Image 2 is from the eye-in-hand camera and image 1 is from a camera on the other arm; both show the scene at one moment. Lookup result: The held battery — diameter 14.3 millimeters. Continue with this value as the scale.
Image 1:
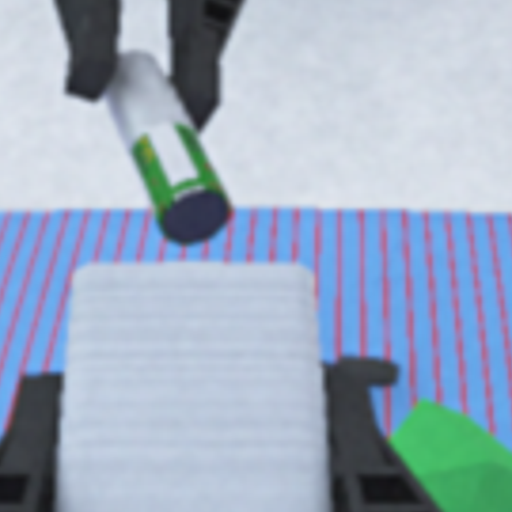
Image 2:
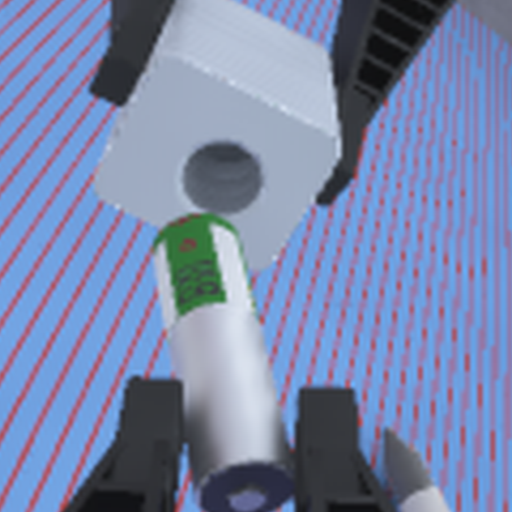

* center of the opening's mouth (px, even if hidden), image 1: (179, 327)
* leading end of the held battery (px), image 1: (196, 218)
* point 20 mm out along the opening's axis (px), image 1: (180, 235)
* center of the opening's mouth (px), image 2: (221, 182)
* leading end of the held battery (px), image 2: (195, 244)
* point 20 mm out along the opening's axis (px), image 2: (216, 231)
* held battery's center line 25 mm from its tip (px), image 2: (218, 357)
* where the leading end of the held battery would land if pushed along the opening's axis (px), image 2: (204, 181)
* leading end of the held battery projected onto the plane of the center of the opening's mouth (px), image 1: (196, 332)

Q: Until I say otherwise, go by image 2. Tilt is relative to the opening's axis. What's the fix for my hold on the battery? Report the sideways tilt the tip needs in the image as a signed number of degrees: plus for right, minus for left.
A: 12.9°

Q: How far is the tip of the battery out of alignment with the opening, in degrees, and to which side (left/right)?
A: 12.9 degrees, left

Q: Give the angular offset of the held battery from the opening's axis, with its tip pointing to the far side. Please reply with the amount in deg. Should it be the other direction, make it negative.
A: -13.4

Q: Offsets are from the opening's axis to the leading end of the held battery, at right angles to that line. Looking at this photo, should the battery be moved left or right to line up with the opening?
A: It should be moved right.

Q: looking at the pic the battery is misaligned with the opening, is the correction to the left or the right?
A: to the right

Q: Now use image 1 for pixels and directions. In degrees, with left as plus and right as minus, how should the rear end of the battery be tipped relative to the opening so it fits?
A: -16.7°

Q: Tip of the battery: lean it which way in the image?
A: Left
